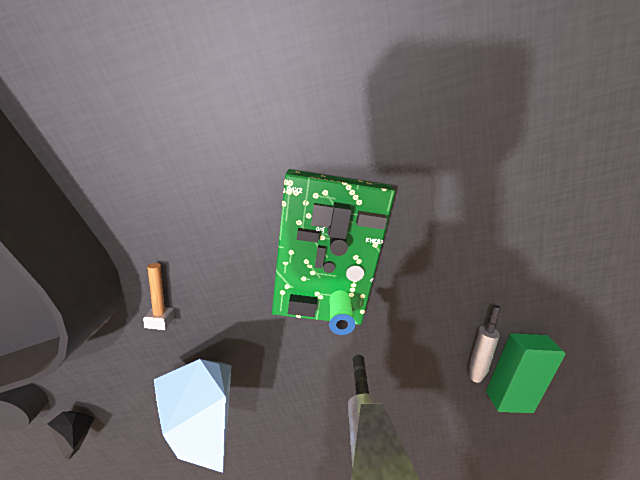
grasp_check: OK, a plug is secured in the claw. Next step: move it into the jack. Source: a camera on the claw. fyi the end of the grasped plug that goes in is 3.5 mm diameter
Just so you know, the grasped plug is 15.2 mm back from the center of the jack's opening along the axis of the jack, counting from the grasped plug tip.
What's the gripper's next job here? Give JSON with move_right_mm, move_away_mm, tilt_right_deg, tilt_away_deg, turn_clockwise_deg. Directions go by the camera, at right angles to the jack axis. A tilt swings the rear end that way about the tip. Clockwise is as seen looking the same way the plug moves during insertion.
{"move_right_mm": -4.0, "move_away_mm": -0.1, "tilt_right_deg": 1, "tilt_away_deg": -6, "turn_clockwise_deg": 0}
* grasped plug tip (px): (358, 357)
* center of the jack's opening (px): (342, 324)
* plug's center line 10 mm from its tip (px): (361, 388)
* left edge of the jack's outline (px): (336, 325)
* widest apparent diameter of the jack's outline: 12 px
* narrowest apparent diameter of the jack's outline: 10 px
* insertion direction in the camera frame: [-0.01, -0.40, 0.92]
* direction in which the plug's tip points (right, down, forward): [-0.01, -0.49, 0.87]
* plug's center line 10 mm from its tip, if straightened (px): (362, 386)
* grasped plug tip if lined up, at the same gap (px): (345, 358)
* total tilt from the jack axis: 6.0°
